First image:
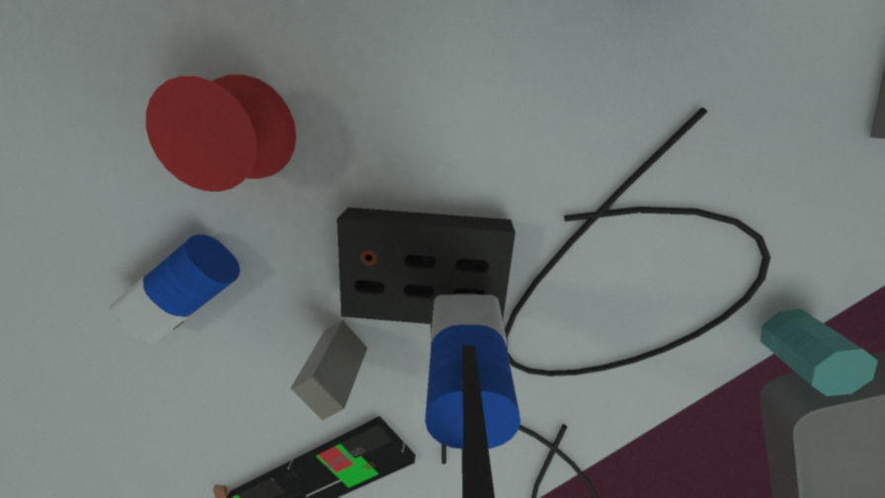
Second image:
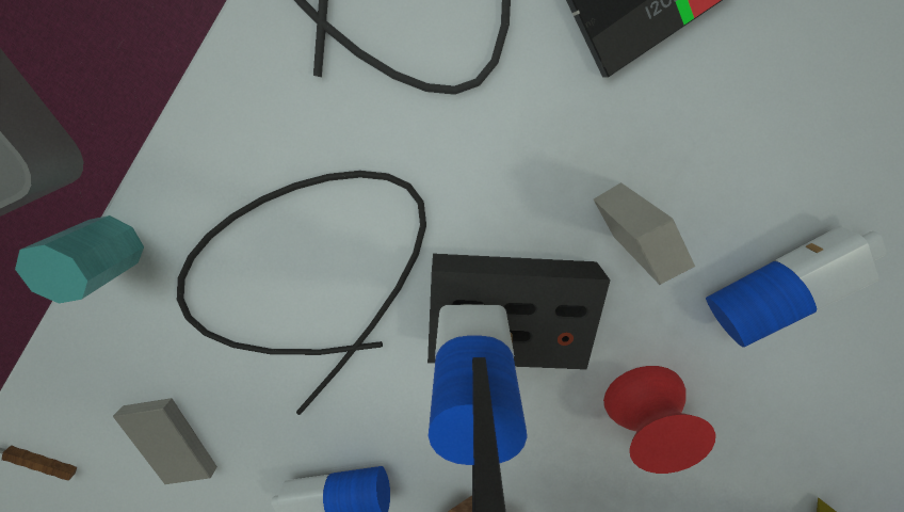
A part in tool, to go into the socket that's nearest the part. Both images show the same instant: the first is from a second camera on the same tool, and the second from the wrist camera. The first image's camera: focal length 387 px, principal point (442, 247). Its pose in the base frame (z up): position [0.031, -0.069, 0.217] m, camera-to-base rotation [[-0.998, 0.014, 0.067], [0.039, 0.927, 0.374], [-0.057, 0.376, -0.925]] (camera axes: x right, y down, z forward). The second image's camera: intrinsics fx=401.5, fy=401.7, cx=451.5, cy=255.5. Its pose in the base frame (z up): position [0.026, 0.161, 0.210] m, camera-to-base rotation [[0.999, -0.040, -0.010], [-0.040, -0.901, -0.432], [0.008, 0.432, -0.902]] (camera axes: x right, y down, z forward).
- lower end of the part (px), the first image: (465, 298)
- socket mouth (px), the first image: (469, 295)
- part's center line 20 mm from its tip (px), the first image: (466, 319)
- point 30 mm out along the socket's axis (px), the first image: (469, 325)
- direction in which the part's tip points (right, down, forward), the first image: [0.02, -0.40, 0.91]
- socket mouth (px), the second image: (468, 307)
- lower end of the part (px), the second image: (472, 309)
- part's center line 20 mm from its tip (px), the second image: (473, 330)
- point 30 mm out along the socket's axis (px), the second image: (470, 341)
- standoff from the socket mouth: 2.9 mm
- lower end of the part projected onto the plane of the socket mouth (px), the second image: (471, 306)
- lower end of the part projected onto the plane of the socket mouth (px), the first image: (465, 296)
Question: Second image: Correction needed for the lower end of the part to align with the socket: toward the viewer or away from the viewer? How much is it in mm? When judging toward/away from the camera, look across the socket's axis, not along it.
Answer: 0.4 mm away
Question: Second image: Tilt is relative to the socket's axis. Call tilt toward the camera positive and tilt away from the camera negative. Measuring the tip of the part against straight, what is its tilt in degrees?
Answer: -2°
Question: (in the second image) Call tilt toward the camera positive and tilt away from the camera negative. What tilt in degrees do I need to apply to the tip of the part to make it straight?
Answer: +2°
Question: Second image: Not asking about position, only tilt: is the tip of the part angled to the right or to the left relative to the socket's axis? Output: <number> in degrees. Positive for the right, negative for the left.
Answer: +2
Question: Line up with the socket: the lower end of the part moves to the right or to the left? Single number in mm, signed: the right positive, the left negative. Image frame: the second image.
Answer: -2.1
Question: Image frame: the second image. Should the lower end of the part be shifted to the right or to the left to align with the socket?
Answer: left
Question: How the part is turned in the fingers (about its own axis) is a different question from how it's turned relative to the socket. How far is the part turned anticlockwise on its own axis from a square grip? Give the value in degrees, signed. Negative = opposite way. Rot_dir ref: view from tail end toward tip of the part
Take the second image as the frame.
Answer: 0
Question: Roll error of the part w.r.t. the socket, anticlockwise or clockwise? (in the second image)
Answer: anticlockwise
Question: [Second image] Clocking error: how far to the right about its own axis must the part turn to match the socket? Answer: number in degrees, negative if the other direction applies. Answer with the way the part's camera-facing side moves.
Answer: +4
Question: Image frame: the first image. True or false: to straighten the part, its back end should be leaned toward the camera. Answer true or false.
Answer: true
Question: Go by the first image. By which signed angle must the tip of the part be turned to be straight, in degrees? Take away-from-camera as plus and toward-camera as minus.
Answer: +2°
